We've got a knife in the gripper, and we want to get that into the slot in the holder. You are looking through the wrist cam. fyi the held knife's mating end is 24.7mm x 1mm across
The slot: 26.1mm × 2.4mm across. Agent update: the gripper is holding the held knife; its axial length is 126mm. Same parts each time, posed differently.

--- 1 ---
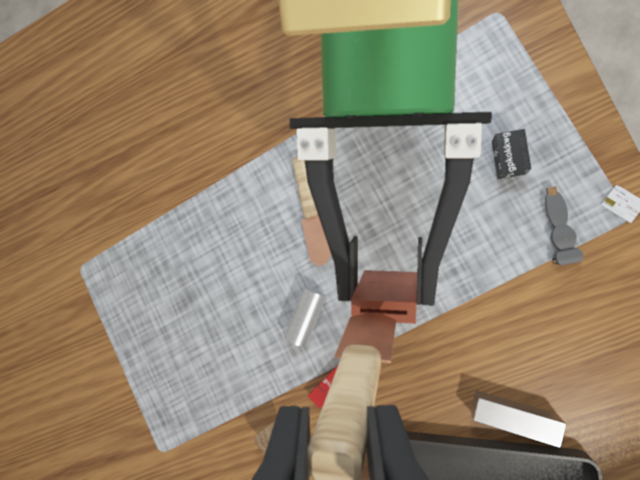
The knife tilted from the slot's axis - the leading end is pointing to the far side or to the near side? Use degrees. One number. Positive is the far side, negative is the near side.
0.0

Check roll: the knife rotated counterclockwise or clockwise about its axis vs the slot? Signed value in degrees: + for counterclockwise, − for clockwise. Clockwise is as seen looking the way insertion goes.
-0.8

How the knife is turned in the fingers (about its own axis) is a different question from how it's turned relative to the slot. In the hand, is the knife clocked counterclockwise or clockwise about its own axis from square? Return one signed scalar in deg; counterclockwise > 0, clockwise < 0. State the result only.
-1.2
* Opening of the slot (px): [383, 311]
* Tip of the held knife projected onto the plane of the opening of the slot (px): [375, 311]
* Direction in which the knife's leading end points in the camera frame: [0.21, -0.20, 0.96]

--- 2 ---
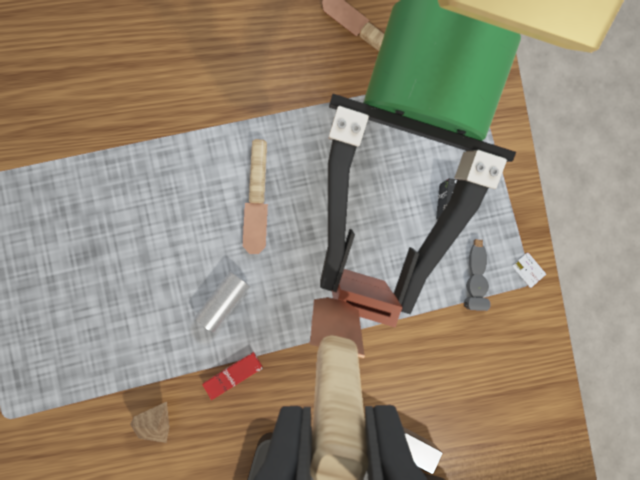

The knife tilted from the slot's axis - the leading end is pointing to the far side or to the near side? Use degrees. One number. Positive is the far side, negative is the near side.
-6.6

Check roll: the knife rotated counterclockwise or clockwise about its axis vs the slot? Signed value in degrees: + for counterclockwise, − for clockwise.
2.6

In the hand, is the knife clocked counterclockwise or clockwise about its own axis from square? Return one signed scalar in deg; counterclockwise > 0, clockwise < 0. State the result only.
-16.0
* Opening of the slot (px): [368, 308]
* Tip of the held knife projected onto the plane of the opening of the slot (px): [336, 299]
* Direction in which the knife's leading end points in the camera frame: [0.03, -0.28, 0.96]

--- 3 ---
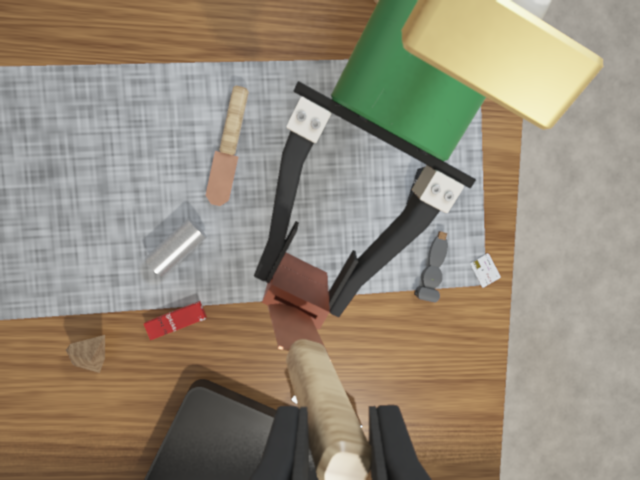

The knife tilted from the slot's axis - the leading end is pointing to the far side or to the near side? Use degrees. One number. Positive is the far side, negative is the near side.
3.7

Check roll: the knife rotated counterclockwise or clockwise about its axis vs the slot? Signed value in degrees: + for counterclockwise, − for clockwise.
5.5

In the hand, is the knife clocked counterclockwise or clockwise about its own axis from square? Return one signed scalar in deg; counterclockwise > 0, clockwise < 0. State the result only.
-23.7
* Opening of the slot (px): [295, 307]
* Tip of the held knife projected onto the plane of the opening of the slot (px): [287, 305]
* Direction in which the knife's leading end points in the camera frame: [-0.21, -0.25, 0.95]

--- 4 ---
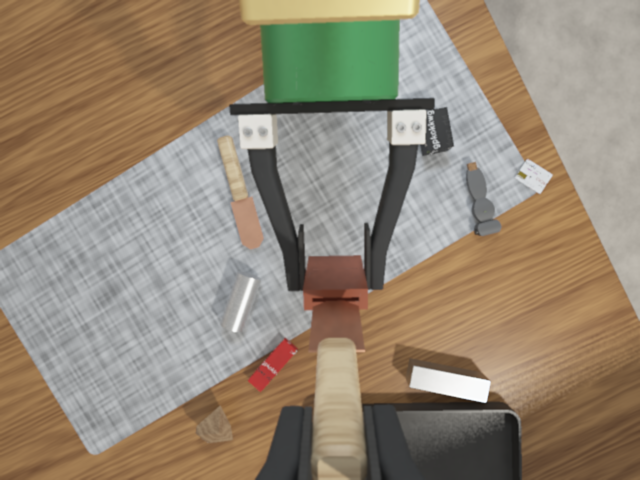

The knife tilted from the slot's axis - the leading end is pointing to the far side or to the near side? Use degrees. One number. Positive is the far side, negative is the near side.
0.0

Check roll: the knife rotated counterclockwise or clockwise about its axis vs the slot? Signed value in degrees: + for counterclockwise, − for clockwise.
0.0

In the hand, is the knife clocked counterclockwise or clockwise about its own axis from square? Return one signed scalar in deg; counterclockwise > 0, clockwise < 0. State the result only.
0.0
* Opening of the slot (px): [335, 299]
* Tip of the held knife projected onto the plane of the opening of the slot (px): [335, 299]
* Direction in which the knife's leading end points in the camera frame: [0.02, -0.27, 0.96]

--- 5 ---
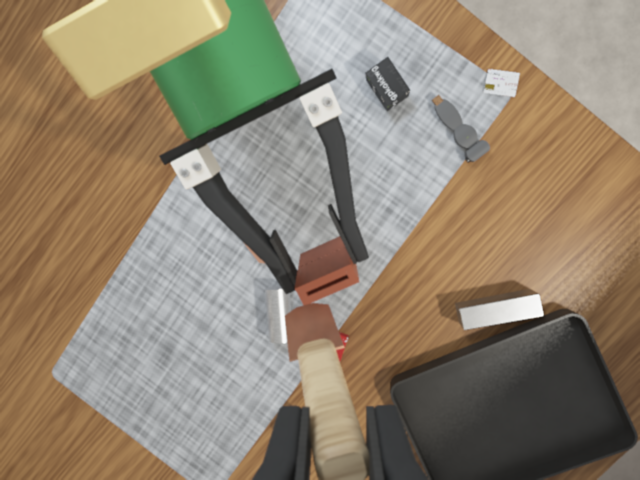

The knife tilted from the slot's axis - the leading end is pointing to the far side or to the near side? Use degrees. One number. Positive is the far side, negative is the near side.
3.2

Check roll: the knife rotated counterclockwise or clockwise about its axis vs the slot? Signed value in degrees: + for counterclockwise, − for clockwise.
-13.1

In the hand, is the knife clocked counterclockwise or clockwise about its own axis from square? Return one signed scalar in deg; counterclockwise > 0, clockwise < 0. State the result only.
10.9
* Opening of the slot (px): [327, 285]
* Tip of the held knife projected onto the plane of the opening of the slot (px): [306, 294]
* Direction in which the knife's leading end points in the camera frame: [-0.12, -0.25, 0.96]

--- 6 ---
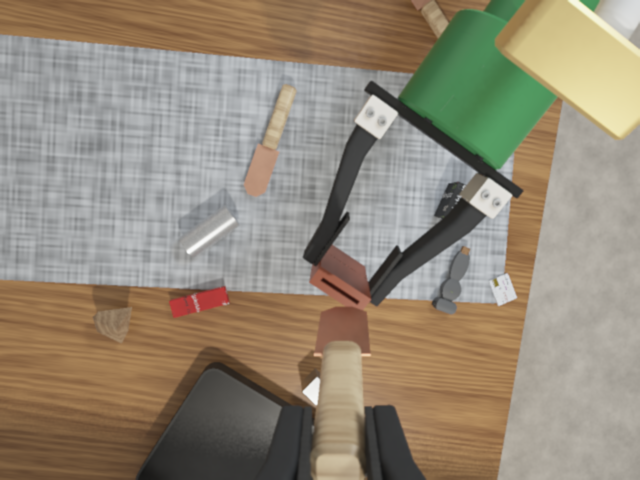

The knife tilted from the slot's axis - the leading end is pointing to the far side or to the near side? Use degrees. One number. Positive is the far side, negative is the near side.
1.3

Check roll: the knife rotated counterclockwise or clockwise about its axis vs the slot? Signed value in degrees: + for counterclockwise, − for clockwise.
35.7

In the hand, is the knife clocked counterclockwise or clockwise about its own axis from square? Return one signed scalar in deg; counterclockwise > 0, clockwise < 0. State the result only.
0.0
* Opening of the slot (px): [340, 291]
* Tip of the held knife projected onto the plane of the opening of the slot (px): [343, 296]
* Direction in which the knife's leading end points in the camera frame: [0.07, -0.24, 0.97]
